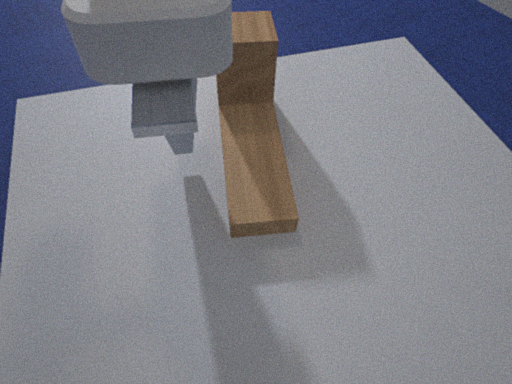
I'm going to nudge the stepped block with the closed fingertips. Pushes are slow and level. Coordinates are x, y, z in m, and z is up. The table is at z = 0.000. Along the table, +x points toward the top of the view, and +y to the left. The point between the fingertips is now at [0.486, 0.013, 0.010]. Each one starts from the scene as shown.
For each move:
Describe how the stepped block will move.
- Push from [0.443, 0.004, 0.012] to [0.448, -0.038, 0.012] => It slides, and turns counterclockwise by about 20° (seen from above).
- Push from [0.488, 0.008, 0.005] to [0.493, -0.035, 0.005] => It slides, and turns counterclockwise by about 30° (seen from above).
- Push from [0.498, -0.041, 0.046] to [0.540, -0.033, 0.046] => It slides, and turns counterclockwise by about 5° (seen from above).
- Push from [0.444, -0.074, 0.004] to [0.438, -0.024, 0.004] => It slides, and turns clockwise by about 25° (seen from above).
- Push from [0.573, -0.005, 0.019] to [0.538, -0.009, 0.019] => It slides, and turns counterclockwise by about 5° (seen from above).
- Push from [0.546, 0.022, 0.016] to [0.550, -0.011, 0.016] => It slides, and turns clockwise by about 15° (seen from above).
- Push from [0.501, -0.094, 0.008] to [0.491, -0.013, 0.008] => It slides, and turns clockwise by about 45° (seen from above).
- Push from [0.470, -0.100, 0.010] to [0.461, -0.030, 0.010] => It slides, and turns clockwise by about 20° (seen from above).
